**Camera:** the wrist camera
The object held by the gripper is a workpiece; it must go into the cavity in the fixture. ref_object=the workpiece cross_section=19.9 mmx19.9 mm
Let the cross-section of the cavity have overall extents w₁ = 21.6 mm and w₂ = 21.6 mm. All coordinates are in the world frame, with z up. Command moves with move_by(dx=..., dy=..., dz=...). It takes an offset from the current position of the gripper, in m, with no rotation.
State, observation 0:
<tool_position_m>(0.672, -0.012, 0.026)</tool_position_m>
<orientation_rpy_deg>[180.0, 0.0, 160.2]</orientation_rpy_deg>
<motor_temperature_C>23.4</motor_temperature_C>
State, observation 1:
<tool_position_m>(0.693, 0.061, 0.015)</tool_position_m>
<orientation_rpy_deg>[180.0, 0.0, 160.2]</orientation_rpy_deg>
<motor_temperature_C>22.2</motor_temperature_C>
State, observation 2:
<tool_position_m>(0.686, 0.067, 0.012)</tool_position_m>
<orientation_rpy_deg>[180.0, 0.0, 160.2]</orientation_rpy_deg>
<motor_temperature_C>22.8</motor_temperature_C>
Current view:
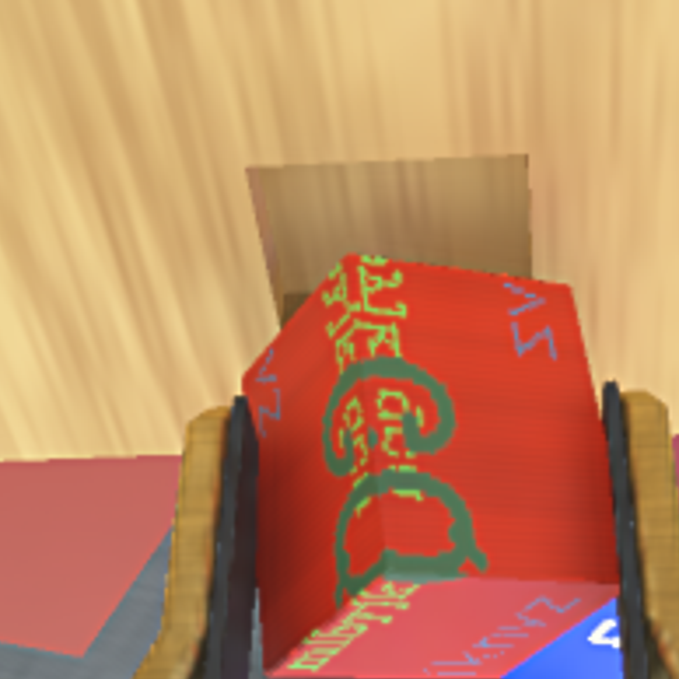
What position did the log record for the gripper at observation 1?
(0.693, 0.061, 0.015)
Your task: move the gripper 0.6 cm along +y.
move_by(dx=0.000, dy=0.006, dz=0.000)
